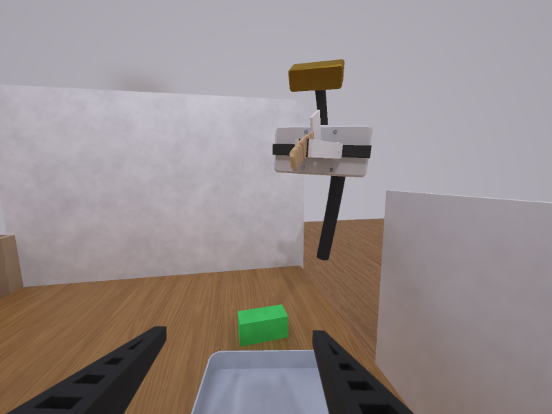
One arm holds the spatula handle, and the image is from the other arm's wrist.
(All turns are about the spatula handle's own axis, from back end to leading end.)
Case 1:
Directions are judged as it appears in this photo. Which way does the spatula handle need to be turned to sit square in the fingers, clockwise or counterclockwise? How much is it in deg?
clockwise, 5°
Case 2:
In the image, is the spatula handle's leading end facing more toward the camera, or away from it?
toward
